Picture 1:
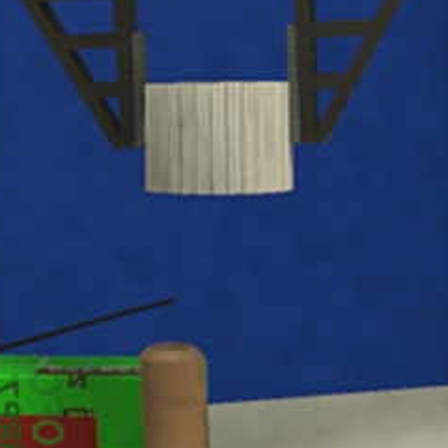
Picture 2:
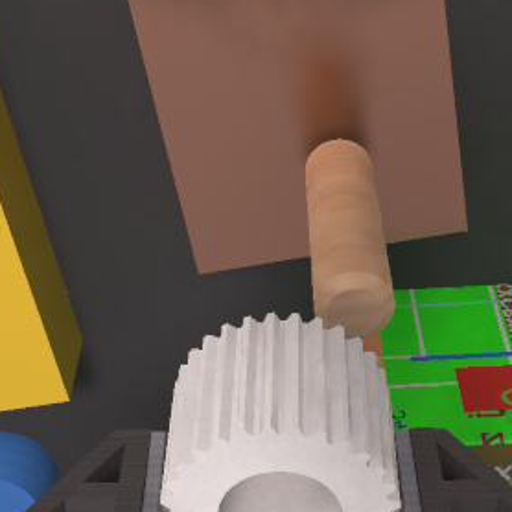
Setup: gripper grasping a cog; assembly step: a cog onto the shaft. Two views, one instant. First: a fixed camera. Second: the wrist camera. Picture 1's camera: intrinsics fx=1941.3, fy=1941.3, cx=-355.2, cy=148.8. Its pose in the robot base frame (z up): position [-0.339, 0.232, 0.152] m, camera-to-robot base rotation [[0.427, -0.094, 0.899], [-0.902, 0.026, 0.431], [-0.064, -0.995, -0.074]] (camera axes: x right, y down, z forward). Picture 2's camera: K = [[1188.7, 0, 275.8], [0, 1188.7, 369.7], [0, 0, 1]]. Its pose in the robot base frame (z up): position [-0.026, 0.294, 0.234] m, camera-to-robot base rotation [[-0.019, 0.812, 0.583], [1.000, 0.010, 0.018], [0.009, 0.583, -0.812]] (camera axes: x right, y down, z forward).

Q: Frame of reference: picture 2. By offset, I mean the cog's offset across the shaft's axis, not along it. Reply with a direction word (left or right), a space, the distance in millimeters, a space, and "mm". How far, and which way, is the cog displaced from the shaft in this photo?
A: left 11.6 mm

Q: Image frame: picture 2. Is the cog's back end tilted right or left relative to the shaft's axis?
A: left

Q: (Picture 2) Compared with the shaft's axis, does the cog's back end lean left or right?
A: left

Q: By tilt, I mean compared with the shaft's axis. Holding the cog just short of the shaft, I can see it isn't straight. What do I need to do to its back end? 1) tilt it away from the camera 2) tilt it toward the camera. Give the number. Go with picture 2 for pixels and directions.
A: 2

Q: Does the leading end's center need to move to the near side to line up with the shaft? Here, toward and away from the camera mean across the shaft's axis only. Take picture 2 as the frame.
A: no

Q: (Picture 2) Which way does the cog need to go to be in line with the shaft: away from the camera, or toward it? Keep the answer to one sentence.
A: It needs to go away from the camera.
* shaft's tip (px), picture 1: [171, 346]
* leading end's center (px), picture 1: [218, 189]
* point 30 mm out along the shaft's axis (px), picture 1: [164, 207]
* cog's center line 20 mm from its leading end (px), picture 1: [217, 92]
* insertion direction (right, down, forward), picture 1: [0.06, 1.00, 0.07]
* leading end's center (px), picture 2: [282, 399]
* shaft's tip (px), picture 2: [355, 312]
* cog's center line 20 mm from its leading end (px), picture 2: [280, 506]
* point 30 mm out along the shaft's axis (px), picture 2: [368, 428]
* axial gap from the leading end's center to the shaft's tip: 34.6 mm
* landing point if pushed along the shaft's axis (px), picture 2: [279, 267]
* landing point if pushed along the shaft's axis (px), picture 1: [225, 355]
